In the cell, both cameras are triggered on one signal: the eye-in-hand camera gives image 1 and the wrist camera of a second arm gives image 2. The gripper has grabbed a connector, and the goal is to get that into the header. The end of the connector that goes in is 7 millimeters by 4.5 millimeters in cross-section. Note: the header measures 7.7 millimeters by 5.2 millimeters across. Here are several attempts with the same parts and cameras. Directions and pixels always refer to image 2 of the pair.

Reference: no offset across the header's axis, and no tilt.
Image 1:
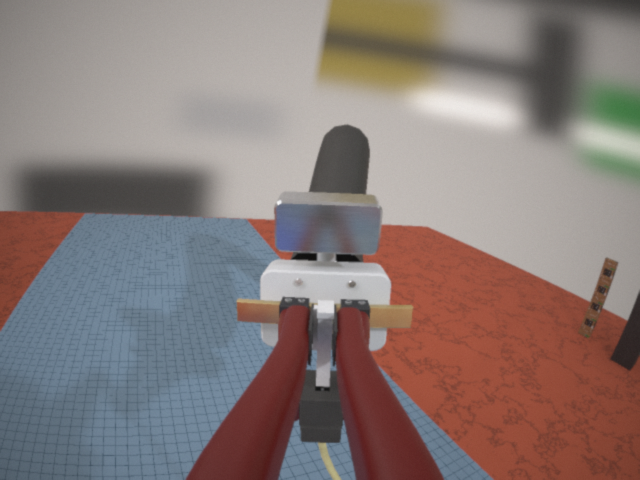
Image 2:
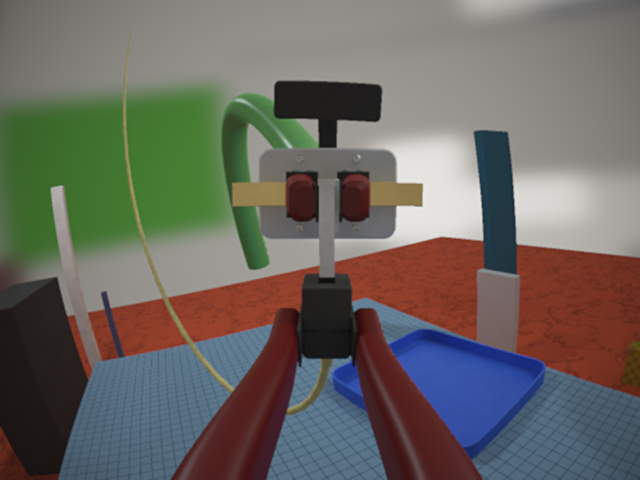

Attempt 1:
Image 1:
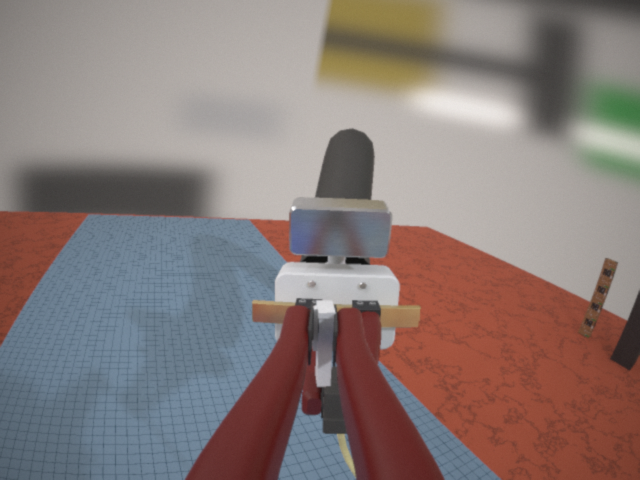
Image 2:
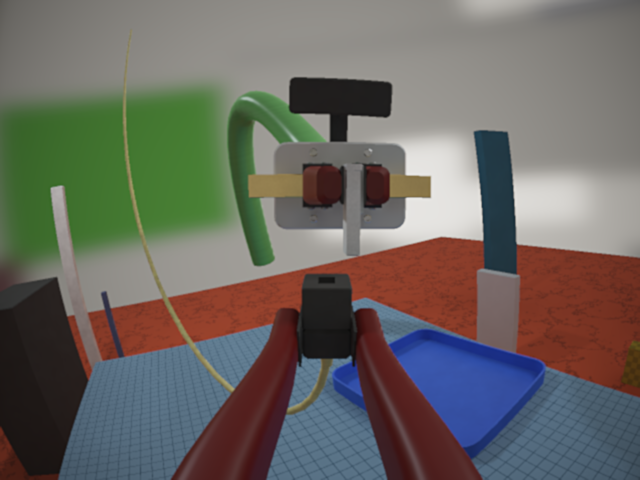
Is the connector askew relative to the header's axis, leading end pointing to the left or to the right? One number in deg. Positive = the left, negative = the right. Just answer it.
0
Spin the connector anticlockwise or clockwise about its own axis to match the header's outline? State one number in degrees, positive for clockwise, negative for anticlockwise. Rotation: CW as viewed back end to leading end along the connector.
6
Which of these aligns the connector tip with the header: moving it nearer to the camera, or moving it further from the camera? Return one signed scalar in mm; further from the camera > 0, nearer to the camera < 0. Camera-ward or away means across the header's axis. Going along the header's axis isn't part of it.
-9.5
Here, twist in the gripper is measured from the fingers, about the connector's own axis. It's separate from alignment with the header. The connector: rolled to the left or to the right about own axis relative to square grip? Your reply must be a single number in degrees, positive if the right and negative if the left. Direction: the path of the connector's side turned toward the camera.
6
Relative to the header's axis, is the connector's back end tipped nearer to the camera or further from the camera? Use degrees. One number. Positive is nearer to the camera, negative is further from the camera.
0
